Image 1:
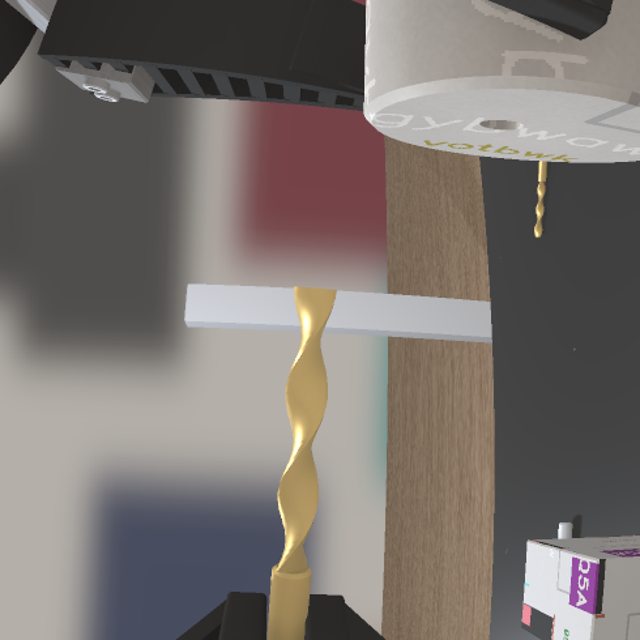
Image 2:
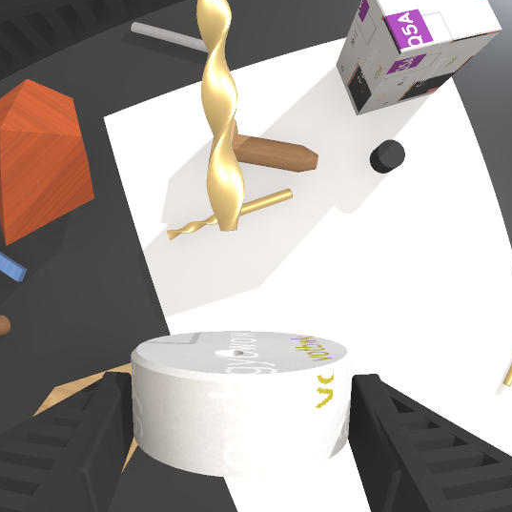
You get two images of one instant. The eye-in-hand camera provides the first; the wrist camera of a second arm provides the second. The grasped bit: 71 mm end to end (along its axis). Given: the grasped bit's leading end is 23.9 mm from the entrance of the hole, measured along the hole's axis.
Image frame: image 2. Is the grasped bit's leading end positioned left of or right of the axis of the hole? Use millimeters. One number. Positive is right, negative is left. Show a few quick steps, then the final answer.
Leading end at (228, 230), hole at (228, 352)
Gap along the axis ≈ 23.9 mm
Pushed straight in, it lands at (227, 385)
Its miss has a component of 1.2 px left
Scale that way ≈ 5.54 px/mm
Offset = 1.2 / 5.54 = 0.2 mm
Answer: -0.2

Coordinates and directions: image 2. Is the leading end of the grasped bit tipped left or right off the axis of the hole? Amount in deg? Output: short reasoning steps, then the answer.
Leading end at (228, 230)
30 mm back along its center line: (216, 44)
If it were straight, that would be at (230, 47)
The difference has a component of 14.6 px left
At about 6.17 px/mm, that's 14.6 / 6.17 = 2.4 mm
Its rear end leans asin(2.4 / 30) = 5° that way, so its leading end points right
Answer: right, 5°

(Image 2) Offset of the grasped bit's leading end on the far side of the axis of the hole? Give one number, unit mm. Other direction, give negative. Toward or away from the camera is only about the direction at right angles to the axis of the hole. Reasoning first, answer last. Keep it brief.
Image 2: leading end at (228, 230), hole at (228, 352)
Image 1: leading end at (315, 288), hole at (501, 125)
Let g be the gap along the axis, d the offset away from image 2's camera, and s the offset to the right in image 2
s ≈ -0.2 mm
In image 2 it looks 18.2 mm out along the axis: 0.98 g + 0.21 d = 18.2
In image 1 it looks -23.4 mm across the axis (right is positive): 0.96 d - 0.29 s = -23.4
Solving: g = 23.8 mm, d = -24.4 mm
Answer: -24.4

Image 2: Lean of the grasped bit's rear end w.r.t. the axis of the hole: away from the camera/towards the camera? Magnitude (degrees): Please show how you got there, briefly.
Leading end at (228, 230)
30 mm back along its center line: (216, 44)
If it were straight, that would be at (230, 47)
The difference has a component of 3.6 px towards the camera
At about 2.68 px/mm, that's 3.6 / 2.68 = 1.3 mm
Its rear end leans asin(1.3 / 30) = 2° that way, so its leading end points away from the camera
Answer: towards, 2°
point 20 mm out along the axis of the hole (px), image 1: (496, 269)
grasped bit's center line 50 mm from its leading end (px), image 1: (286, 631)
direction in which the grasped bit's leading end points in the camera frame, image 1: [0.08, -0.99, -0.14]
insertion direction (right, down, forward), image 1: [0.03, -0.98, -0.22]
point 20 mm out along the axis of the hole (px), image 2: (229, 256)
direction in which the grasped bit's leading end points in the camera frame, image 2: [0.07, 1.00, 0.00]
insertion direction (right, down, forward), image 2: [-0.01, 1.00, -0.05]
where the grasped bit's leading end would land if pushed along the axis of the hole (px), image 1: (321, 110)
